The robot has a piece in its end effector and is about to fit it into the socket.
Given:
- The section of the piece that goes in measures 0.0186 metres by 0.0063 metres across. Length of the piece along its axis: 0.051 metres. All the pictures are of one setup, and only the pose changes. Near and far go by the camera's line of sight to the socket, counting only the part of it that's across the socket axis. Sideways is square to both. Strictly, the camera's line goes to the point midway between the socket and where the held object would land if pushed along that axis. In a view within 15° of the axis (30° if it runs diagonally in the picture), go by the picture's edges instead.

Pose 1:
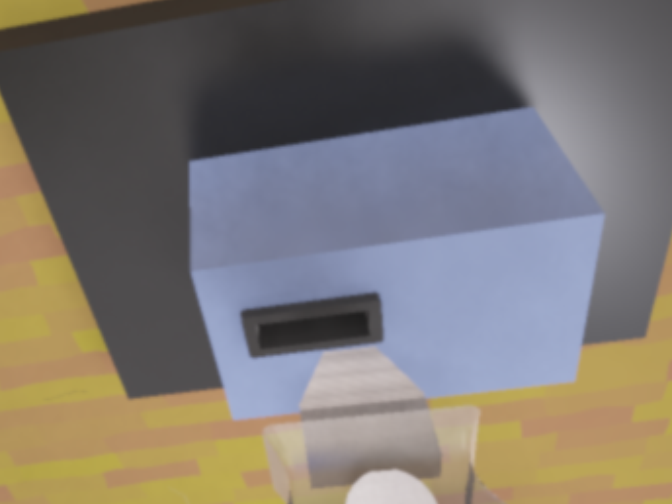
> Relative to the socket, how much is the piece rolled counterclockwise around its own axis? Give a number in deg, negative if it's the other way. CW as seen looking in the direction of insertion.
-1
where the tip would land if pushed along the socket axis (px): x=344, y=328
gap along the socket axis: 5 mm

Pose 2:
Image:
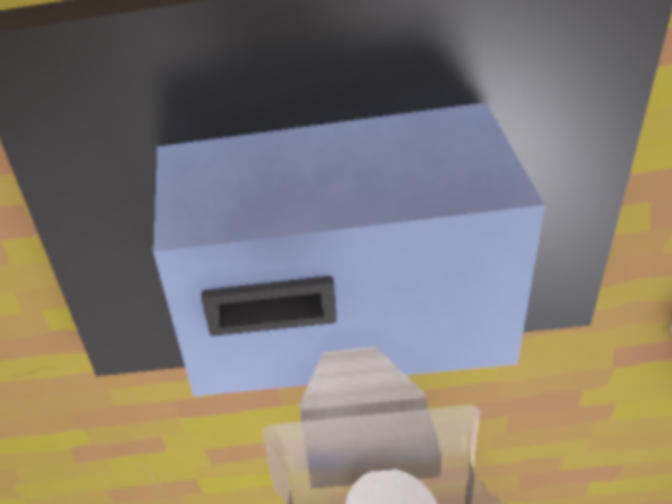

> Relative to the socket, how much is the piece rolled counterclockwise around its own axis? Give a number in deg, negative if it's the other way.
1

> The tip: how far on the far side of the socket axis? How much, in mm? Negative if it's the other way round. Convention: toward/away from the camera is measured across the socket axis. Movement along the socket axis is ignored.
0
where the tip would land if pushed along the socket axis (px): x=337, y=300
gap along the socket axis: 11 mm

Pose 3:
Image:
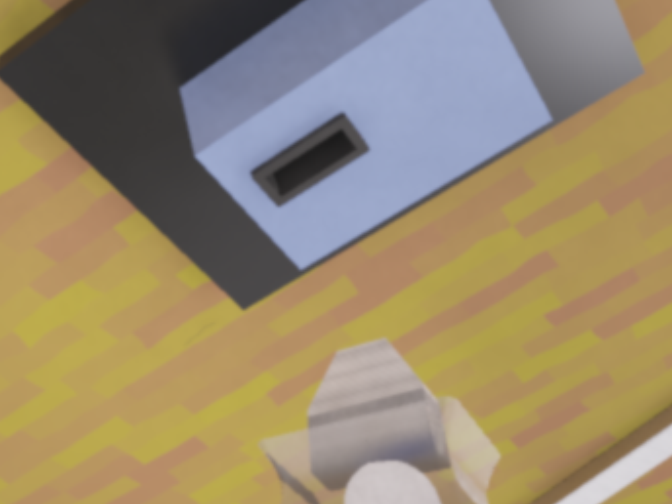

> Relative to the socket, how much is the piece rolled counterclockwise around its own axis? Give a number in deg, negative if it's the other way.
-2

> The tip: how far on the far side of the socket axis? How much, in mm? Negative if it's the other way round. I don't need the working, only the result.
4
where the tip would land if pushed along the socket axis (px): x=297, y=184
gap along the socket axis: 45 mm

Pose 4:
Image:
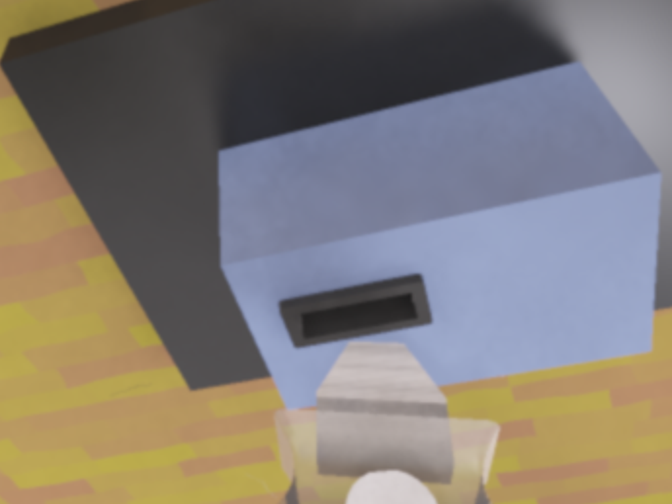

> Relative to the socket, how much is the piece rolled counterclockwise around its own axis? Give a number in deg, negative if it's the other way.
-11

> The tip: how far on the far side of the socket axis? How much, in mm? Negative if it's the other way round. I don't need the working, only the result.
3
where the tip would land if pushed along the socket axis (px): x=371, y=327
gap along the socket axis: 4 mm

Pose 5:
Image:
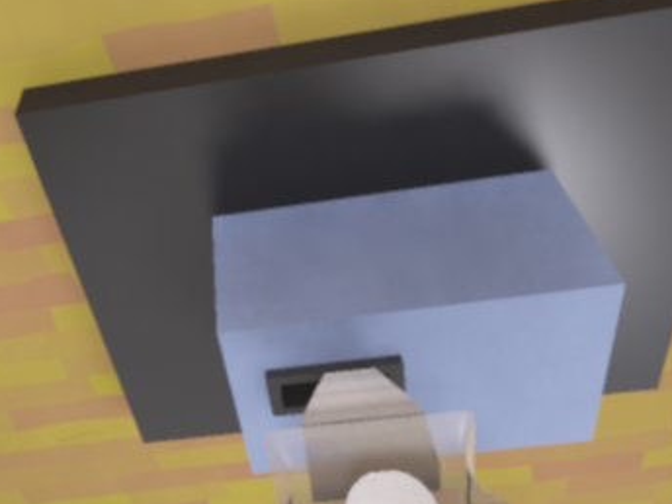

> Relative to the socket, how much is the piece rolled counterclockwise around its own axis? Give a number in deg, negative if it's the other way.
-1

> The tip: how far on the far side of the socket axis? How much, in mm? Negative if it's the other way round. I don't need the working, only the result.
-4
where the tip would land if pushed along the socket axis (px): x=349, y=374
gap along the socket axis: 1 mm

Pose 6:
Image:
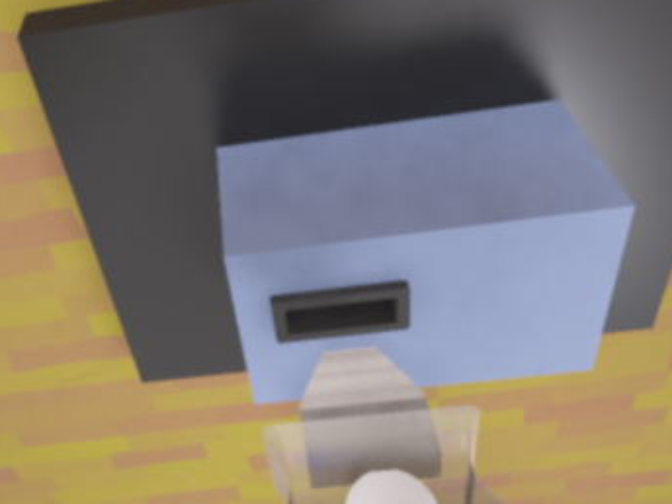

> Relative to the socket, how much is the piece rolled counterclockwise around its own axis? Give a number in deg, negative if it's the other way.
0

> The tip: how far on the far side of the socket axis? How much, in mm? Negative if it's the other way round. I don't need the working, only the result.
0
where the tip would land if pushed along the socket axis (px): x=341, y=316
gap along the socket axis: 8 mm

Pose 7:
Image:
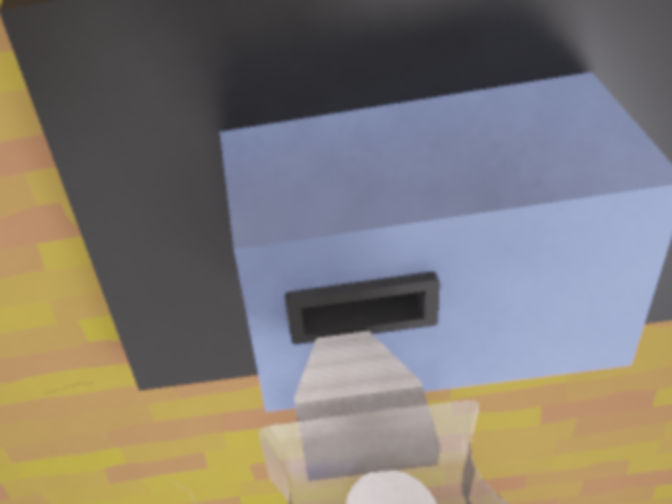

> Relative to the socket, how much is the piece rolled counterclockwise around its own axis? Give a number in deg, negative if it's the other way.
0

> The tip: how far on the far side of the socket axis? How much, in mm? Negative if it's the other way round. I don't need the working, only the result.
5
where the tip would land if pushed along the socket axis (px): x=342, y=337
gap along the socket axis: 0 mm

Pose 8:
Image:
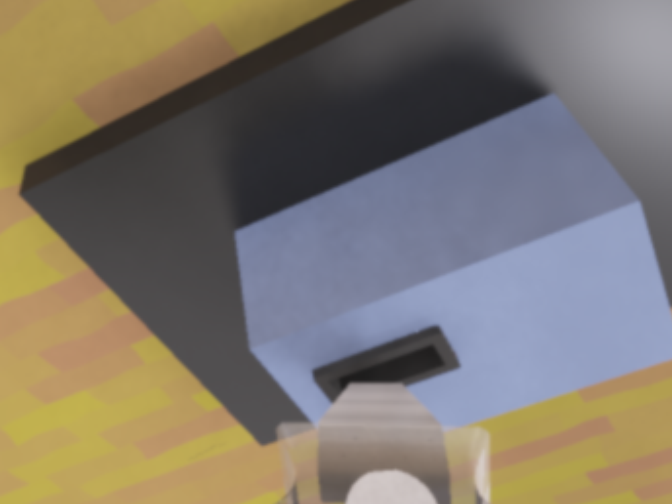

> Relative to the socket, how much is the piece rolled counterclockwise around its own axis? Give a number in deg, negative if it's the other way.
-20
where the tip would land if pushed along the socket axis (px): x=372, y=374
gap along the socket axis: 3 mm
